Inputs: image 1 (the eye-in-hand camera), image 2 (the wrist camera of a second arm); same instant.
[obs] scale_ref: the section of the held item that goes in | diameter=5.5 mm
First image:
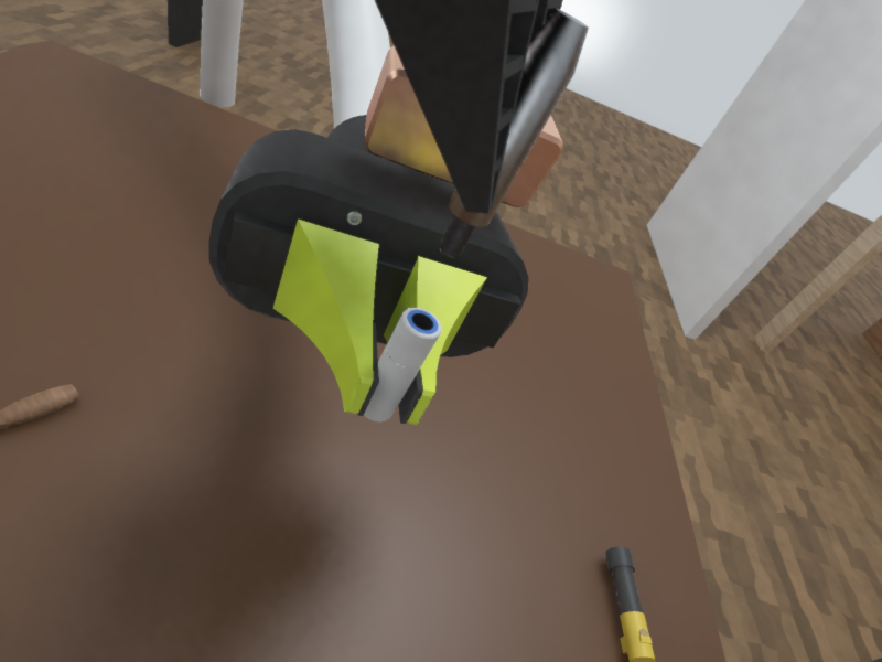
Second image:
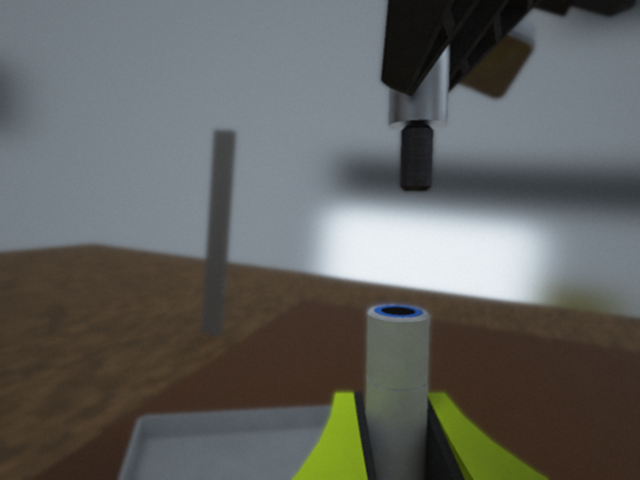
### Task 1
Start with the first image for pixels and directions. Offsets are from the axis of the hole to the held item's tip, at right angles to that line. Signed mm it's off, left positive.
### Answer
2.6 mm
